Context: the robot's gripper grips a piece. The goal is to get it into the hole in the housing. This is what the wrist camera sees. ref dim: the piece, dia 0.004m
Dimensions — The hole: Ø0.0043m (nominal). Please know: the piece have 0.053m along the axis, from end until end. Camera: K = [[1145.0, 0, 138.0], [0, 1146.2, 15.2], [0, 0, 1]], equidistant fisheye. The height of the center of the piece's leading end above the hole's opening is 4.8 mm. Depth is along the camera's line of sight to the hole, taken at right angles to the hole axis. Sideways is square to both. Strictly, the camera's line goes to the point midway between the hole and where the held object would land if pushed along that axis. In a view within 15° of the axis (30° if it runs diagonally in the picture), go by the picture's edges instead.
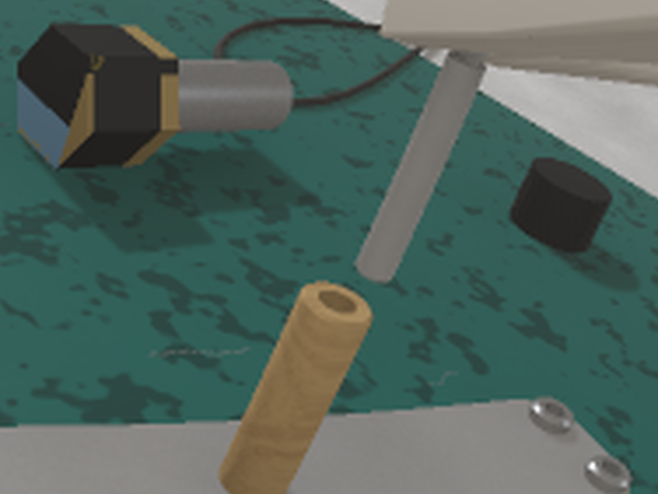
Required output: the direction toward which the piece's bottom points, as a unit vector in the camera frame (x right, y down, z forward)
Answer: [-0.31, 0.91, 0.28]
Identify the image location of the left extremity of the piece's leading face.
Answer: [354, 265]
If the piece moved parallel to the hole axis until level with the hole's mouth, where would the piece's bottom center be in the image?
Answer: [354, 312]
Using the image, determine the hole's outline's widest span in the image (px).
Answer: 42 px
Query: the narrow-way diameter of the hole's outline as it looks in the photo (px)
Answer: 19 px
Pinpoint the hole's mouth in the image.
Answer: [338, 302]
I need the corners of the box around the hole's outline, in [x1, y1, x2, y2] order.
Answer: [318, 290, 357, 314]
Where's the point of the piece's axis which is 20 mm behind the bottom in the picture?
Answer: [453, 93]
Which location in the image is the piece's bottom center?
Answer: [372, 273]
